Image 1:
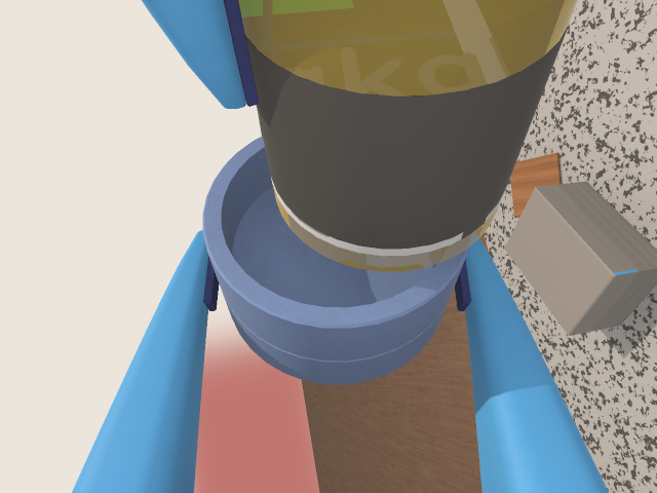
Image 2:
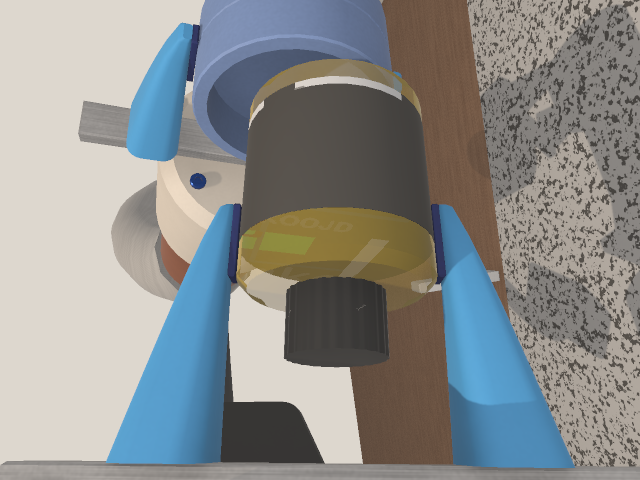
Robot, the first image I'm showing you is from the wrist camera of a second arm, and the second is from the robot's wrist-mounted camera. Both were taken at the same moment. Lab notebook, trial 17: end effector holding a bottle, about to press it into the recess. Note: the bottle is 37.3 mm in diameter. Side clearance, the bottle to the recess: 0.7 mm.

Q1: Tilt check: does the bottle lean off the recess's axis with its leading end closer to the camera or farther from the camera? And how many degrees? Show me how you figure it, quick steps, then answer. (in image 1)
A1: Leading end at (384, 184)
30 mm back along its center line: (397, 17)
If it were straight, that would be at (406, 14)
The difference has a component of 2.3 px closer to the camera
At about 4.48 px/mm, that's 2.3 / 4.48 = 0.5 mm
Its rear end leans asin(0.5 / 30) = 1° that way, so its leading end points farther from the camera
So: farther, 1°

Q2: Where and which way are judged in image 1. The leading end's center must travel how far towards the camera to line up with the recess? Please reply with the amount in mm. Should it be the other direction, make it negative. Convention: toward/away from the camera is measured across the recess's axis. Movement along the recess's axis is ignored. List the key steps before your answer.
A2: Image 1: leading end at (384, 184), recess at (337, 205)
Image 2: leading end at (334, 115), recess at (294, 116)
Let g be the gap along the axis, d the offset away from image 1's camera, and s the offset to the right in image 1
s ≈ 7.8 mm
In image 1 it looks 3.5 mm out along the axis: 0.65 g + 0.76 d - 0.06 s = 3.5
In image 2 it looks -0.2 mm out along the axis: 0.78 g - 0.58 d + 0.24 s = -0.2
Solving: g = 0.7 mm, d = 4.6 mm
So: +4.6

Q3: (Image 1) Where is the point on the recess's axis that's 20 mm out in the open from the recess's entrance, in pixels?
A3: (338, 108)

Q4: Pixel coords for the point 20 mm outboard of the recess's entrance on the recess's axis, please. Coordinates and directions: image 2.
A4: (295, 193)

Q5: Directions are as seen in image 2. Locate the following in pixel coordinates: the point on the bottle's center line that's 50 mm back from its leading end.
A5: (336, 339)

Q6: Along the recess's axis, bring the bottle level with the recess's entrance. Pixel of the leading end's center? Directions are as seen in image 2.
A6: (334, 112)

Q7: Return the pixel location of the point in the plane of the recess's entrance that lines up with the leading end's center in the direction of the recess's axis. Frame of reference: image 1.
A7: (384, 188)

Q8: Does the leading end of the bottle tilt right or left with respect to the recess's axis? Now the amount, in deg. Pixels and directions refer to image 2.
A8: right, 2°
